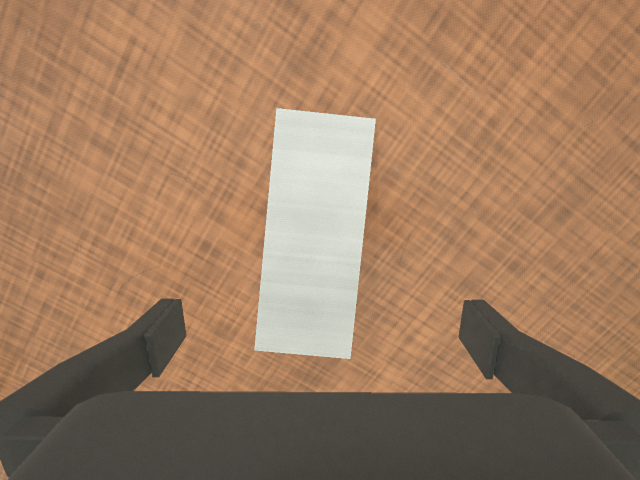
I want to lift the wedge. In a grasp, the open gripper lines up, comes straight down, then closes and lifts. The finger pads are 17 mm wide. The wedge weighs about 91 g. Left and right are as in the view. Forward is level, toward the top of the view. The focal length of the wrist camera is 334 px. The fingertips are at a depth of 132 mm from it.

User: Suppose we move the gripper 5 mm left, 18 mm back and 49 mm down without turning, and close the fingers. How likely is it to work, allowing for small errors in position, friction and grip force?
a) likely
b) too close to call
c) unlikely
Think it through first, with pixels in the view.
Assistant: Open fingertips: (214, 298) and (412, 299)
Their height above the table: 8 mm
Way in: clear.
The fingers overlap it by 24 mm from their tips.
Width at the pads: 48 mm
Once gripped, the pads press on it head-on.
Weight: about 91 g
Center of mass: (311, 261), 24 mm horizontally from the middle of where it's gripped
The pads can hold that.
Answer: a
